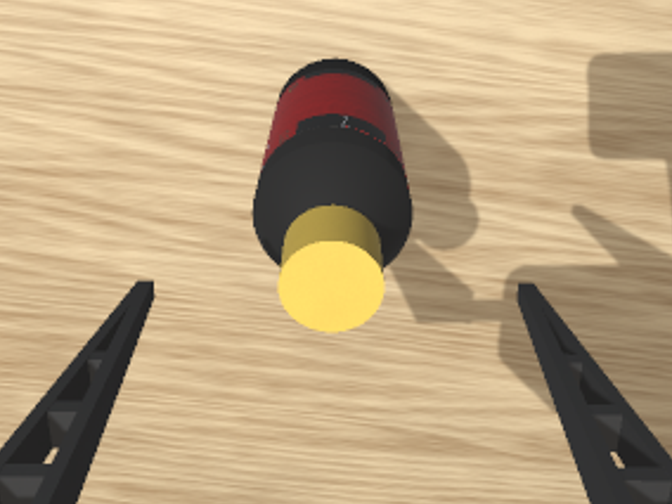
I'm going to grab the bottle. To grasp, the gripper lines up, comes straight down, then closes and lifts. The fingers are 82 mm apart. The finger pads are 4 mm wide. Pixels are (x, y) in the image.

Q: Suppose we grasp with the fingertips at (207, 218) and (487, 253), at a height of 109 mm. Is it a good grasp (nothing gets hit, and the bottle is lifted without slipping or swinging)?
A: Yes
